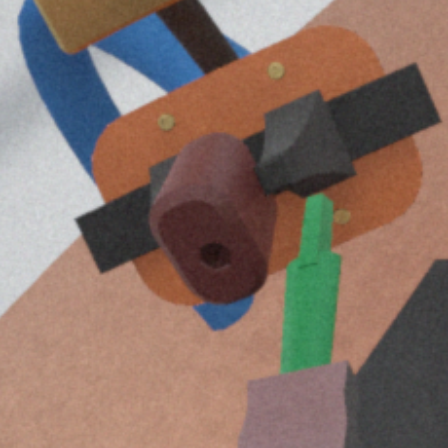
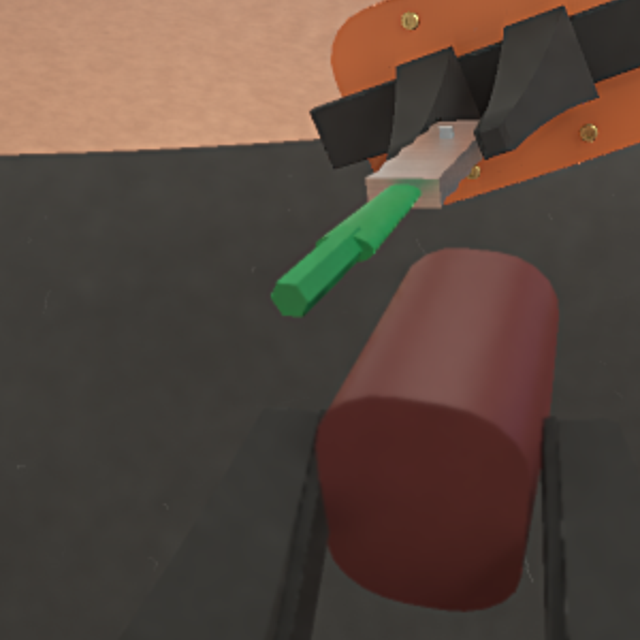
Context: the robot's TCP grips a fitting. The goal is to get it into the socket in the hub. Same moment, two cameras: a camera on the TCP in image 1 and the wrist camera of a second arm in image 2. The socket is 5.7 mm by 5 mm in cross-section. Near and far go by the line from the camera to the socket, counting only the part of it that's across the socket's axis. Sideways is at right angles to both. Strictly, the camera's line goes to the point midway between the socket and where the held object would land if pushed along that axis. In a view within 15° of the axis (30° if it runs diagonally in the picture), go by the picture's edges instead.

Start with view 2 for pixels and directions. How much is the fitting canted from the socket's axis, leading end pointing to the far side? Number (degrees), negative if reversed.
-2
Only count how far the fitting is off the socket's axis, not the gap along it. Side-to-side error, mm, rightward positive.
-19.5 mm
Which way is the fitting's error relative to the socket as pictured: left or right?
Left
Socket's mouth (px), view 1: [215, 256]
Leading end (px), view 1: [319, 205]
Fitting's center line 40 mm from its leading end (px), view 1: [303, 386]
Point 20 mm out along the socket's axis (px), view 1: [195, 326]
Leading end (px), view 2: [289, 300]
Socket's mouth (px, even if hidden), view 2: [470, 351]
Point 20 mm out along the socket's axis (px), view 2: [499, 265]
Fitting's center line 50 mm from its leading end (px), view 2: [422, 174]
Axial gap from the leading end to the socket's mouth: 1.5 mm
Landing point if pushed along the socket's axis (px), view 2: [284, 306]
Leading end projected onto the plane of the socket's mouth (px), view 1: [319, 201]
